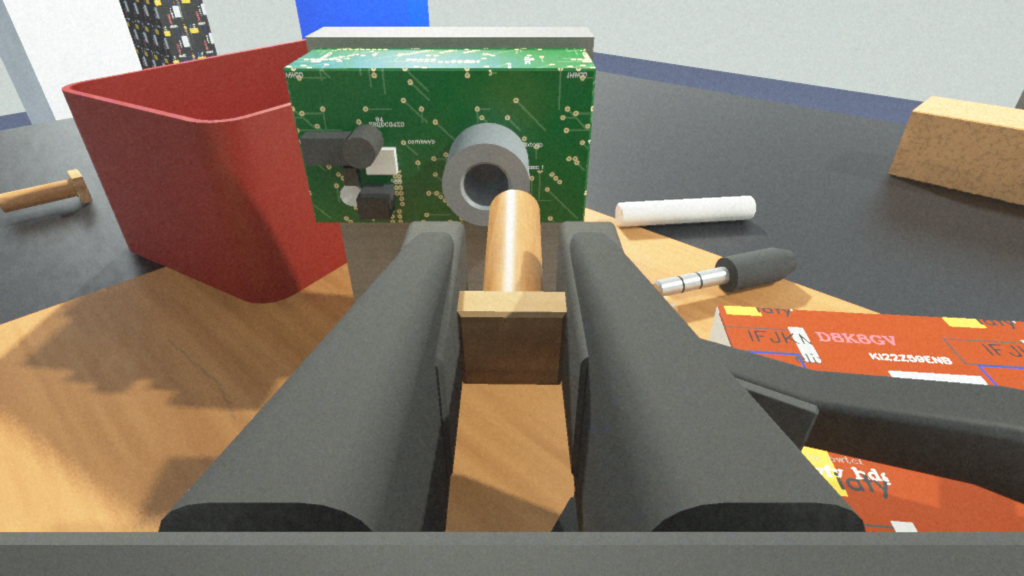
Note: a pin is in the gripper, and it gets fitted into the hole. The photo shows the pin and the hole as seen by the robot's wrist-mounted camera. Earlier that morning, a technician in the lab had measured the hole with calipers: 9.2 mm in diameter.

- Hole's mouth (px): [486, 186]
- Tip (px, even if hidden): [514, 209]
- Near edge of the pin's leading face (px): [515, 191]
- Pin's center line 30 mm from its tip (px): [512, 329]
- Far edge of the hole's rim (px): [485, 207]
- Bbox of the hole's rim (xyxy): [463, 164, 508, 207]
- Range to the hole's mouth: 11.5 cm
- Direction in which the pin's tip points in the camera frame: [0.01, -0.64, 0.77]
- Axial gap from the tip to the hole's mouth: 17.2 mm
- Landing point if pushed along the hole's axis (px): [514, 173]
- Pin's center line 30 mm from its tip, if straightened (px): [515, 309]
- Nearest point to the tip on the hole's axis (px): [482, 224]

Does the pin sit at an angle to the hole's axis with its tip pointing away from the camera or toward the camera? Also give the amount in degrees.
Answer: Toward, 7°

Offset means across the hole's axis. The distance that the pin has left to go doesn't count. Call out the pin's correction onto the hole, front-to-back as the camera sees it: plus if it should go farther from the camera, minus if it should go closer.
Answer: +3.2 mm

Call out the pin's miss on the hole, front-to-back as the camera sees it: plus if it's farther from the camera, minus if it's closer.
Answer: -3.2 mm

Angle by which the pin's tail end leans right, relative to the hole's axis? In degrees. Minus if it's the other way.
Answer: 0
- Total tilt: 7°
